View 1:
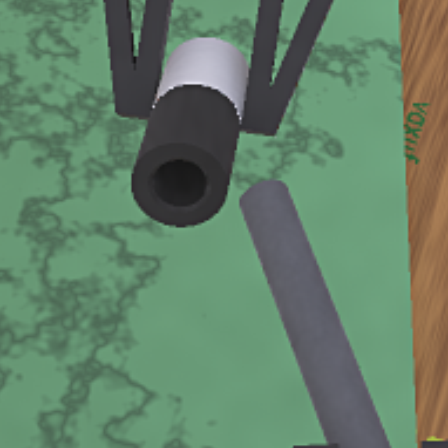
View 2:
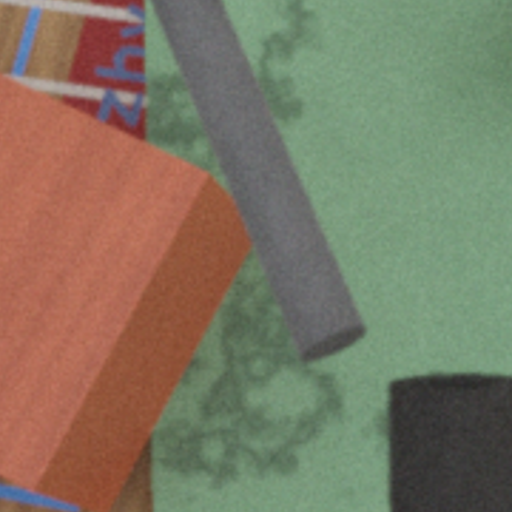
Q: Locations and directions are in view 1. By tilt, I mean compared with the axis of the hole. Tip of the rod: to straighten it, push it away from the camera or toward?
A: Away
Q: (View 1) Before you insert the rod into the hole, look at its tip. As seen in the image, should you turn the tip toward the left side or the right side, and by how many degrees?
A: The right side, 26 degrees
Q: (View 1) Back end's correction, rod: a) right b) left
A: b
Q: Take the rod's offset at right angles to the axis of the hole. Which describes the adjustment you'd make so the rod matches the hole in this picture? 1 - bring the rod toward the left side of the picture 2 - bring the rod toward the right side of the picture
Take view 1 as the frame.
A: 1
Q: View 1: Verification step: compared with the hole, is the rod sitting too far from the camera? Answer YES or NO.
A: NO
